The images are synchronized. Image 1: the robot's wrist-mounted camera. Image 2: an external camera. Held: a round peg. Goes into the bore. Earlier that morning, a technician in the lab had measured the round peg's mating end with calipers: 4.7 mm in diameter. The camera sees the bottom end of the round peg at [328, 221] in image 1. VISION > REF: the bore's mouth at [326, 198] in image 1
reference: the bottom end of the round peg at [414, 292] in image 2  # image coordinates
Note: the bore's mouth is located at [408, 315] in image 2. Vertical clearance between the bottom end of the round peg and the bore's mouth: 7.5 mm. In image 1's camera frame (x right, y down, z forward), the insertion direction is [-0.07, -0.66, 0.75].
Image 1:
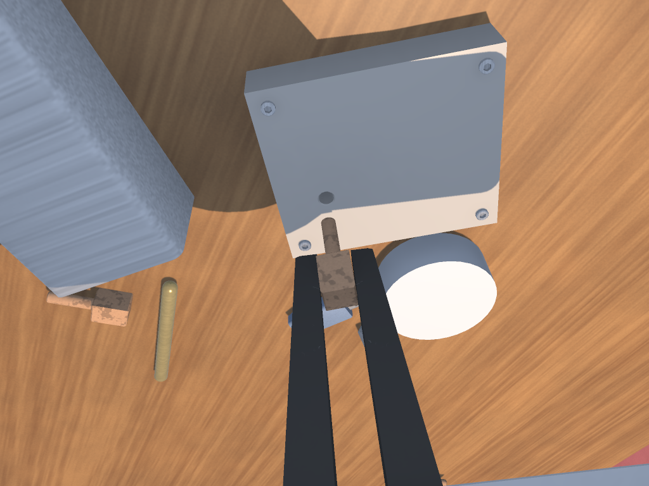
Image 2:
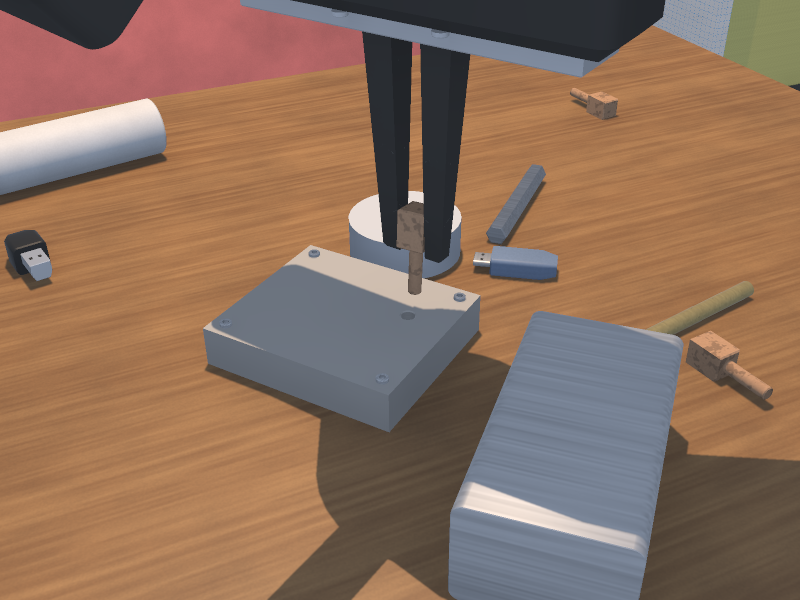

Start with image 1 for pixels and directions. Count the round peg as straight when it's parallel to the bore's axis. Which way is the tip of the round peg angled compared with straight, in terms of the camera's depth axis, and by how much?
Toward the camera, 6°
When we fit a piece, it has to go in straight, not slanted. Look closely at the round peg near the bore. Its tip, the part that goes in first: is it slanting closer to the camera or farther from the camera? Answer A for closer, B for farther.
A
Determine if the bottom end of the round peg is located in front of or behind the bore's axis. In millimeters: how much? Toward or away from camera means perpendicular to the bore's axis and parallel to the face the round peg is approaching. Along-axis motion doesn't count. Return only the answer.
3.7 mm behind
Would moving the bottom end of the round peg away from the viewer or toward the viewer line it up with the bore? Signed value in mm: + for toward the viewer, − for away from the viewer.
3.7
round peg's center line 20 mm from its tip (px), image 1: [335, 269]
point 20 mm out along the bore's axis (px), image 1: [330, 238]
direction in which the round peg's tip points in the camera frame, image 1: [-0.11, -0.73, 0.67]
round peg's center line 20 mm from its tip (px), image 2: [416, 238]
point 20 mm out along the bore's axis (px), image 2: [407, 265]
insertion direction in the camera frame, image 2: [0.01, 0.84, 0.55]
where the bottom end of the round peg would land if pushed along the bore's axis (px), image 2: [414, 310]
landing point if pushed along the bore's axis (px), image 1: [326, 207]
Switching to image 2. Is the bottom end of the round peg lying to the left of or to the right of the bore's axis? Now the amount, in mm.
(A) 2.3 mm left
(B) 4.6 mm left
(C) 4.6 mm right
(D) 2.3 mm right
D
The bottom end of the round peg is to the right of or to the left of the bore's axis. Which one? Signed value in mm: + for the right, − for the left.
2.3
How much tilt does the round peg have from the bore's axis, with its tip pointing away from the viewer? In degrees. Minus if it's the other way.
-6
